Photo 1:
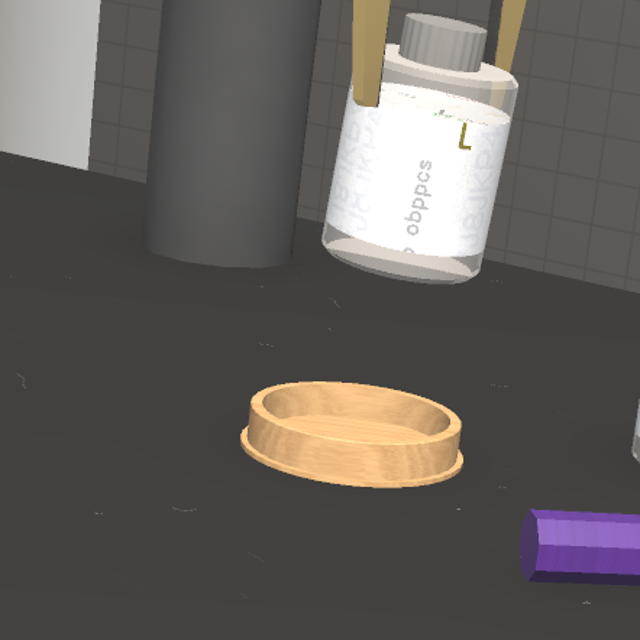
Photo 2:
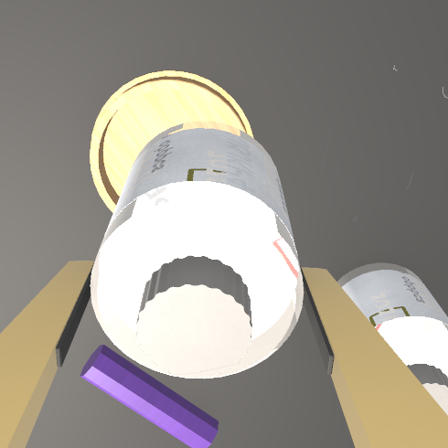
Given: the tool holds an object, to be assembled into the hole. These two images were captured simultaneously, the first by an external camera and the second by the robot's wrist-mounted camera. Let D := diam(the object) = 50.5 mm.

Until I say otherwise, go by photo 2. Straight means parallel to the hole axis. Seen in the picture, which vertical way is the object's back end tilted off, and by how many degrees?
Down, 5°
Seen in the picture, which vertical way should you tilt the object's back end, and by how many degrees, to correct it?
Up, 5°
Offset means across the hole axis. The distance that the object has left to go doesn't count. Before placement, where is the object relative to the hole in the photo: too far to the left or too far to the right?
It's too far to the right.
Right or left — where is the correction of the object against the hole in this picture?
Left
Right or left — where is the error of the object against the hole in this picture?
Right
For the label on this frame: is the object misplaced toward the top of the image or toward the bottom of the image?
Top
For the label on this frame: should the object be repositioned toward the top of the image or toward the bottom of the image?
Bottom
